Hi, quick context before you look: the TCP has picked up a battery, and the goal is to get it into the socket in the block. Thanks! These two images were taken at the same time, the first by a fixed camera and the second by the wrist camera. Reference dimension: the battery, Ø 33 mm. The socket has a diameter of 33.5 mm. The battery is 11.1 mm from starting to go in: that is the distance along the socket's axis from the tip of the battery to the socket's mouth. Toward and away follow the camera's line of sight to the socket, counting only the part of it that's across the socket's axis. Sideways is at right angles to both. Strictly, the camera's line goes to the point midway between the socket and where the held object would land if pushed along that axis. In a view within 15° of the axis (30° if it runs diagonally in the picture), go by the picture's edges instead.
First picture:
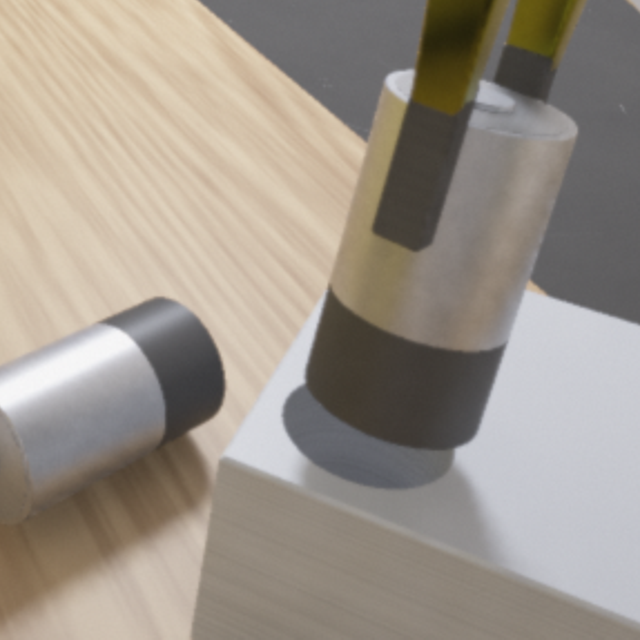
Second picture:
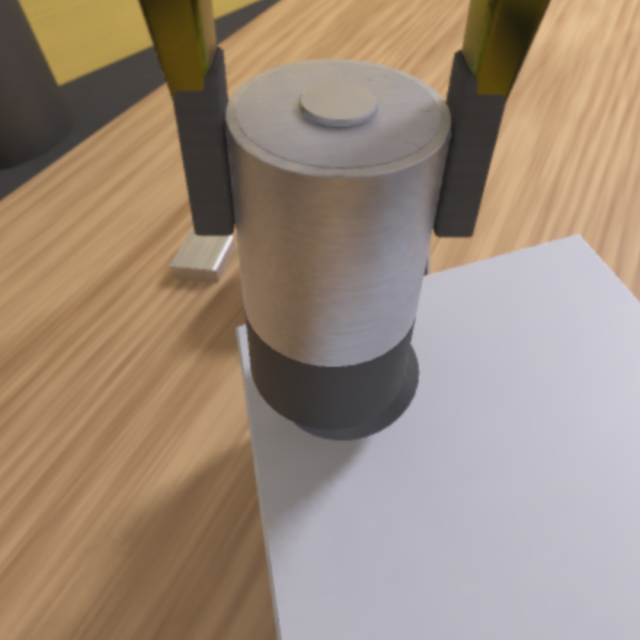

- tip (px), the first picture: x=389, y=399
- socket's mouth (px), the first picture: x=367, y=429
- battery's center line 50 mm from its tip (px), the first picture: x=462, y=159
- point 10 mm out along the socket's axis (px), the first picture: x=376, y=388
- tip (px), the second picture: x=327, y=357
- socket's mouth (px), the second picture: x=345, y=370
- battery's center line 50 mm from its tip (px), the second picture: x=335, y=168
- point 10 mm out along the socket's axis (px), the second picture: x=340, y=344
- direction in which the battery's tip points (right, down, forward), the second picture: [-0.02, 0.78, 0.63]
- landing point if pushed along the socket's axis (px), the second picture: x=334, y=386
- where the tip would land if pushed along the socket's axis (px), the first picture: x=379, y=445
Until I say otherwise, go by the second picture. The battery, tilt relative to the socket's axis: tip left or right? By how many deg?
left, 9.0°
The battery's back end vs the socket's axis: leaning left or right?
right
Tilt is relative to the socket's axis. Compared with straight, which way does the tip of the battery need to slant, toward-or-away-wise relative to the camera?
Toward the camera
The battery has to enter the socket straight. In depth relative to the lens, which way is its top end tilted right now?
Toward the lens
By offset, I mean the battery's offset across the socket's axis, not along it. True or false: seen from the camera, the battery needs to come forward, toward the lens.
False
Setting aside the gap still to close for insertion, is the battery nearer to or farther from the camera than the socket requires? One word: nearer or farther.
nearer
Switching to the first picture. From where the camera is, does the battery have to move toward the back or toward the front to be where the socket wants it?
back
